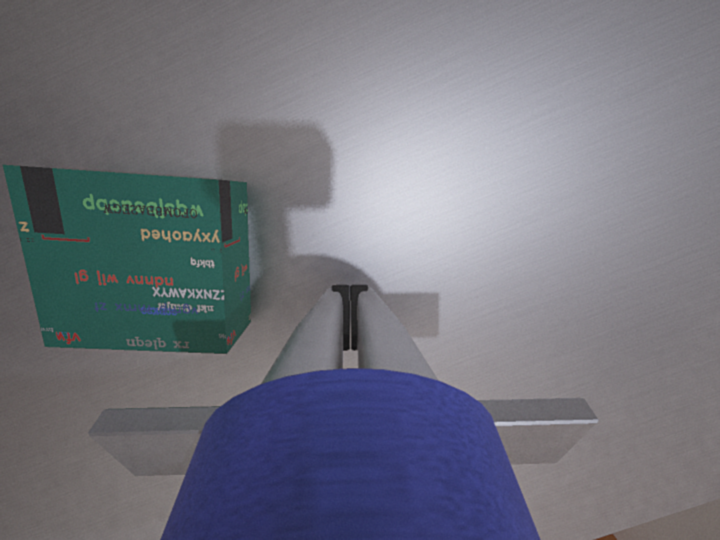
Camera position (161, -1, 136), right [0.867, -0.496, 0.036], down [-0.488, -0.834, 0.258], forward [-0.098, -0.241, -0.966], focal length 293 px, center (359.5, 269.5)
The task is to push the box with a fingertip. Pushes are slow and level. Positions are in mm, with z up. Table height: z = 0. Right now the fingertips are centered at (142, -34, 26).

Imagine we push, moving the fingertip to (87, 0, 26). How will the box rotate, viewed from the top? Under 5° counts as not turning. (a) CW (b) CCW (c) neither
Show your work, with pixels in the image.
The push goes from (349, 292) to (183, 287).
In the image, it goes mostly left.
The center of mass is at (152, 259). Projected to the push's height, it's at (134, 265).
The push's line passes below the center of mass.
Pushing left, below the center of mass, turns it clockwise.
Answer: a
